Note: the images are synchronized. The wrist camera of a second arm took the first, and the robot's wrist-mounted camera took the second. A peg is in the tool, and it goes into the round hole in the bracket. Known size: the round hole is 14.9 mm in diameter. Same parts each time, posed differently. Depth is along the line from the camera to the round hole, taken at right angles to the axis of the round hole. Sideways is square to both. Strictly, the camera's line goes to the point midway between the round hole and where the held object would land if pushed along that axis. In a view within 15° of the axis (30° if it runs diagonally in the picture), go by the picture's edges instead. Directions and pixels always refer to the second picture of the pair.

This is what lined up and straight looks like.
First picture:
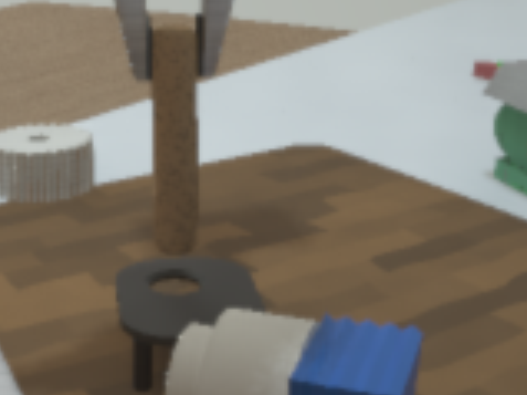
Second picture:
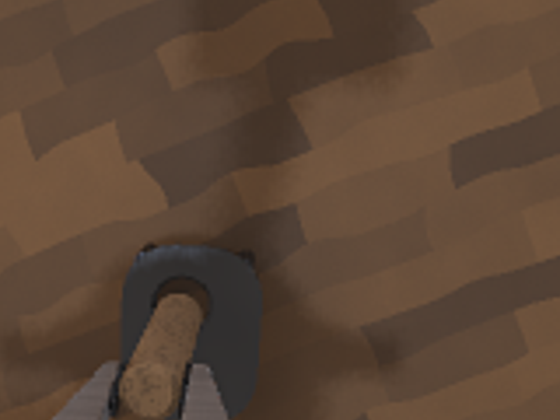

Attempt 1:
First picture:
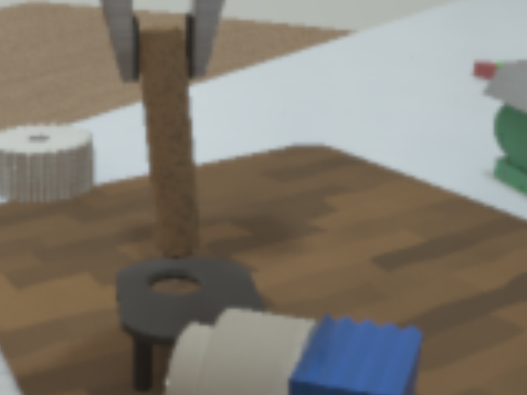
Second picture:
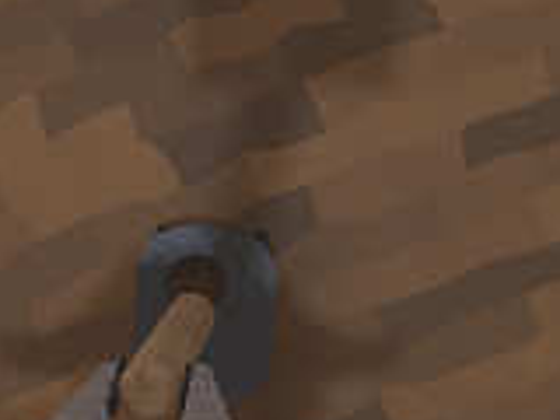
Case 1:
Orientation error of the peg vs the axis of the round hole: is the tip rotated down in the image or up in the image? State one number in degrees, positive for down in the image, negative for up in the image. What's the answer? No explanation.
0
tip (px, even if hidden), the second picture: (192, 314)

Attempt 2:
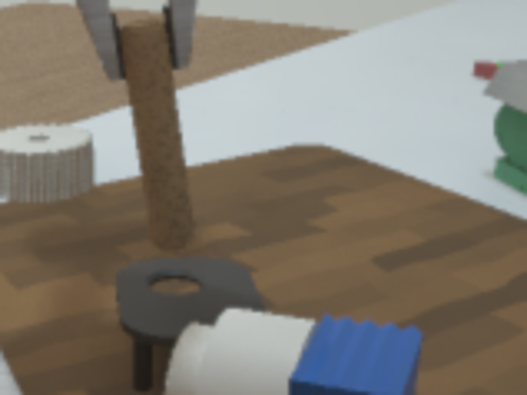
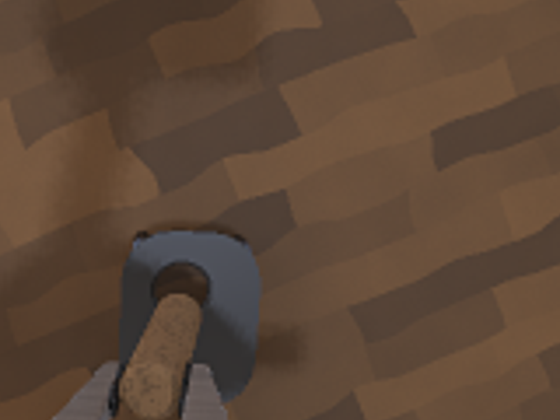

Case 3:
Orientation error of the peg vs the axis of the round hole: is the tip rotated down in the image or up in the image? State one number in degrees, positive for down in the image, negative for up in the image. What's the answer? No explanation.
0
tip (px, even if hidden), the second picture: (178, 315)

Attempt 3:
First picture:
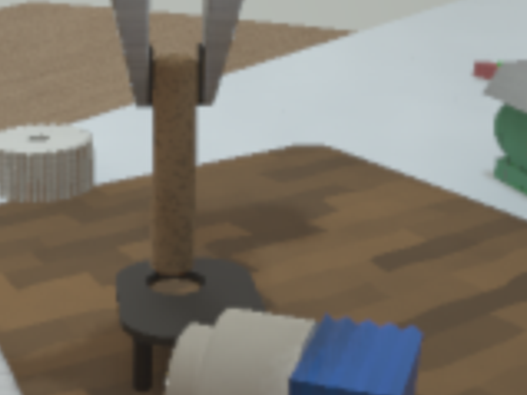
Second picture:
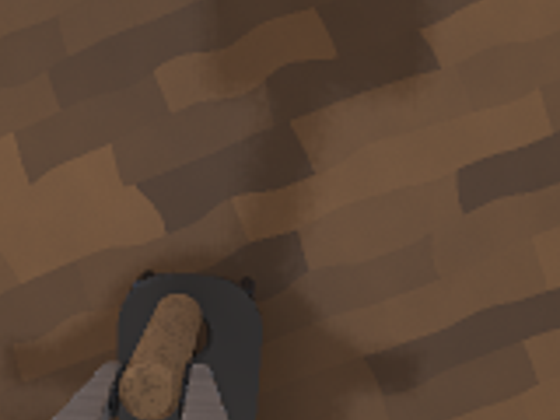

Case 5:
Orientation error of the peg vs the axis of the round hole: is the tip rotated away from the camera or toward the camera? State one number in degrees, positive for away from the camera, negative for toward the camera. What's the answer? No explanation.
0
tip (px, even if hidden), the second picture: (178, 315)

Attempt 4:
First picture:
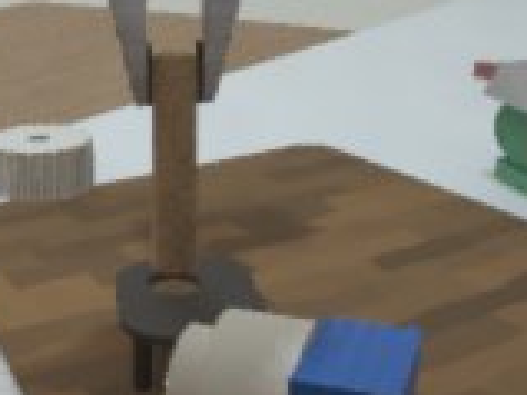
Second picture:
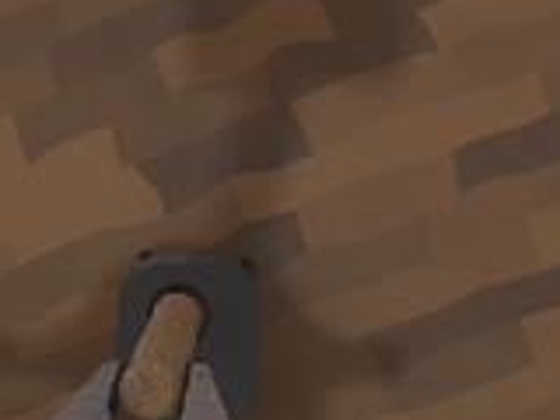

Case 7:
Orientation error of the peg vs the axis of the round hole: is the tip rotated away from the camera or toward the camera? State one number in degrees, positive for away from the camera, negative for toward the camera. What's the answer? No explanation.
0
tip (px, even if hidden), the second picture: (177, 314)

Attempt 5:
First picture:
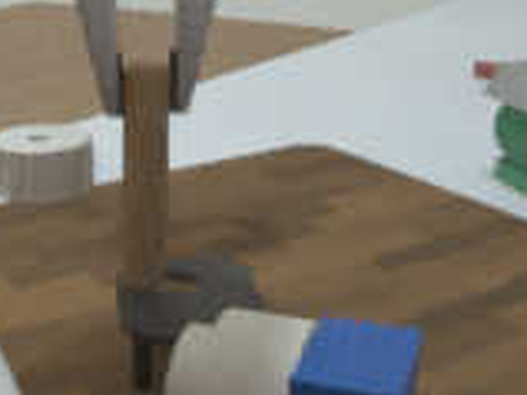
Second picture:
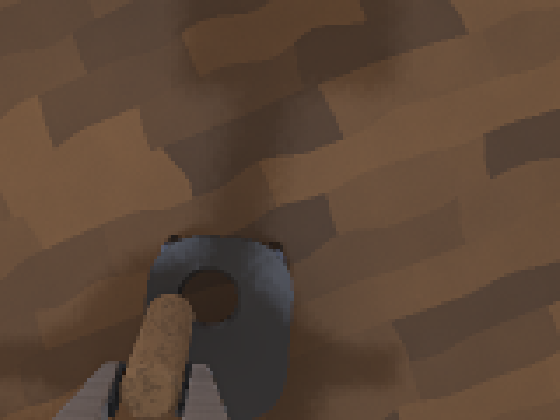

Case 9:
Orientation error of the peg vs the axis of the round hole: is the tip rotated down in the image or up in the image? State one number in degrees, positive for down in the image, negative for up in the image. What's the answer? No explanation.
0
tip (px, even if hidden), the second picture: (170, 315)
